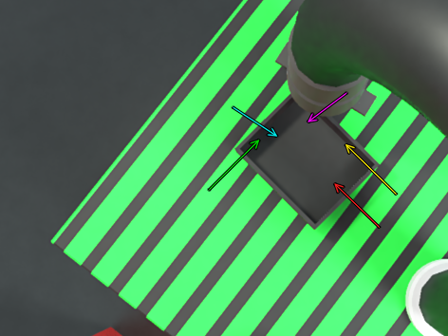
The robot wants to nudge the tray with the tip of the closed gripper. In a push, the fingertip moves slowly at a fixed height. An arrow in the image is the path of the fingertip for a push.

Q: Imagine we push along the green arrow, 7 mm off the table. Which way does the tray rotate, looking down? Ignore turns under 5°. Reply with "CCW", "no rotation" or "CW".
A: CW
